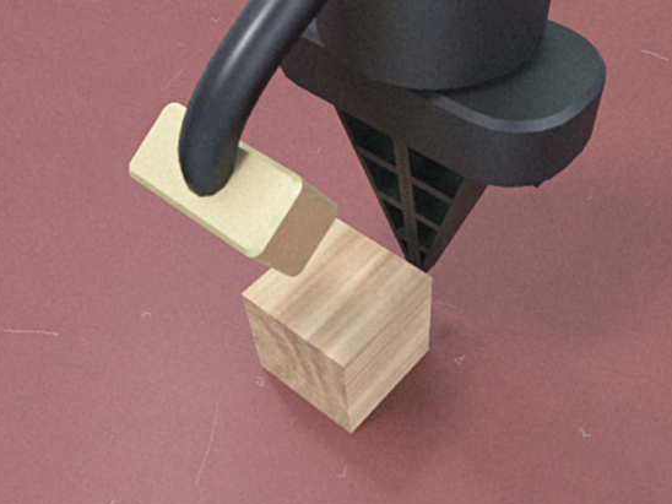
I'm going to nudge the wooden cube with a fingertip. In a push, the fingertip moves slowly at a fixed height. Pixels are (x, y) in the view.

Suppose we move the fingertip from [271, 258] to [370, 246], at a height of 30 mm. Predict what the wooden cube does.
It slides, and turns clockwise by about 30° (seen from above).
